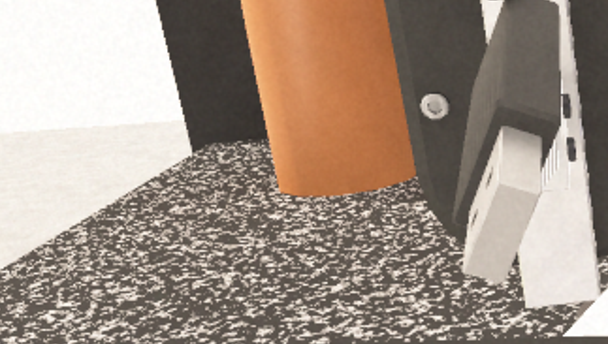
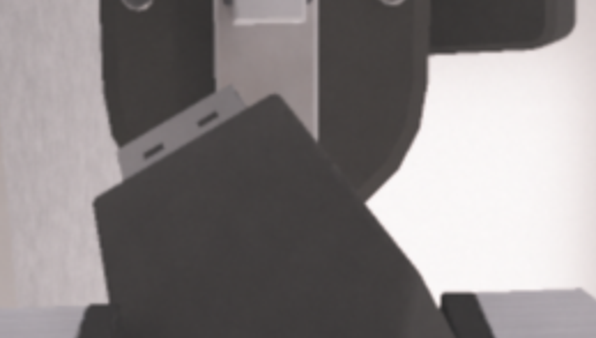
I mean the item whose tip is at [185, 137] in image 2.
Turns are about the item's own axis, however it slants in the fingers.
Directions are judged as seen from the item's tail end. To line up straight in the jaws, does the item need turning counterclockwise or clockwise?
clockwise

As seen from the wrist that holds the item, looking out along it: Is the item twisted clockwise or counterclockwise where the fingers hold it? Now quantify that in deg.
25.8 deg counterclockwise

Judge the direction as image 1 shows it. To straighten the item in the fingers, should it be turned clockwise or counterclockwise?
counterclockwise

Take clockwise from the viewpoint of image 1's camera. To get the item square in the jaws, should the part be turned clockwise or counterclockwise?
counterclockwise
